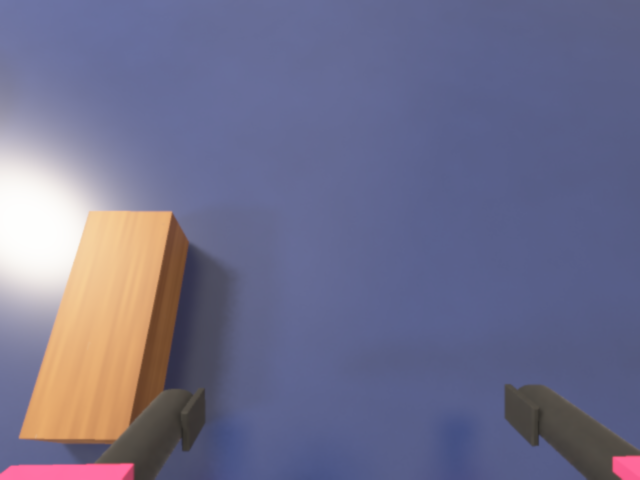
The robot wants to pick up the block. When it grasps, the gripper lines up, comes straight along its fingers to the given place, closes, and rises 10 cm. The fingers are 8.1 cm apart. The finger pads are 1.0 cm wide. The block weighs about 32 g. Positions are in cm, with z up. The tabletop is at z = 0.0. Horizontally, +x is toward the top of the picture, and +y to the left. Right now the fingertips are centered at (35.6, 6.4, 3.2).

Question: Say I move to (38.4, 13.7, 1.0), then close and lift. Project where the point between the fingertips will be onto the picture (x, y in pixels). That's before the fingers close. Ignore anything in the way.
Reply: (135, 324)

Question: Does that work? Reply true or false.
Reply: true

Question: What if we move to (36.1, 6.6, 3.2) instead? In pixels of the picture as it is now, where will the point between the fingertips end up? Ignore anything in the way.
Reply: (345, 383)

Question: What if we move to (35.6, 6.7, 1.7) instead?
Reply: (340, 410)

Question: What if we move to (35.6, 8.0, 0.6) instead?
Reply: (298, 414)

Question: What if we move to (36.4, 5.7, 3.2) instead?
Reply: (377, 371)

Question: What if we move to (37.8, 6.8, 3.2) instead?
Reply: (339, 322)

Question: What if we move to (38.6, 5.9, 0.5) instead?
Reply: (359, 323)

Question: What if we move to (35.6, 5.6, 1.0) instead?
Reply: (374, 412)

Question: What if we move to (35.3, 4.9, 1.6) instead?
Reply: (399, 419)
